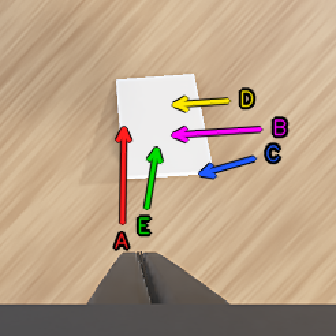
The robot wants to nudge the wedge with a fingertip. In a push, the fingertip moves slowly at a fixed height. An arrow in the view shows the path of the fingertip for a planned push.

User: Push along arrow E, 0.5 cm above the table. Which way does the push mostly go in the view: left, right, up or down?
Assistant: up

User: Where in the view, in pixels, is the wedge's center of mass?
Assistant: (160, 135)

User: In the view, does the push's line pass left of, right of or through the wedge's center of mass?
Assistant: Through it

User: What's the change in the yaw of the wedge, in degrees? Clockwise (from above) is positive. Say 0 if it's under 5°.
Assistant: 0
